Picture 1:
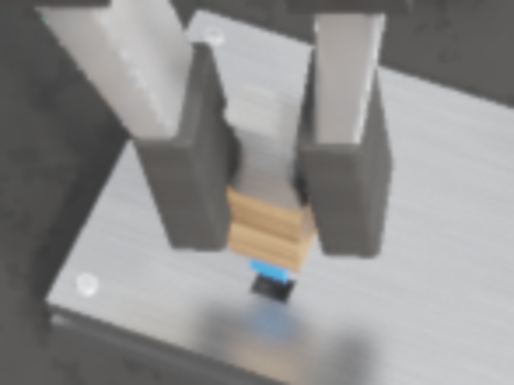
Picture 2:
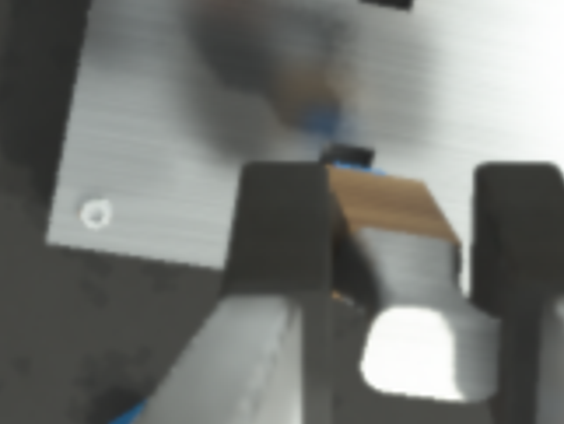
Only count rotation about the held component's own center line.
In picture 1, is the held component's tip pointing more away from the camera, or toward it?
away

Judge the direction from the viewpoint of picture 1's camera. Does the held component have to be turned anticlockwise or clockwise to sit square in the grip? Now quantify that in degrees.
13.1° anticlockwise

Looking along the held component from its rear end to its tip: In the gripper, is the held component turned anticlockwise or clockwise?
clockwise

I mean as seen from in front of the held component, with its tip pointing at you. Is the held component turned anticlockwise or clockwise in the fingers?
anticlockwise
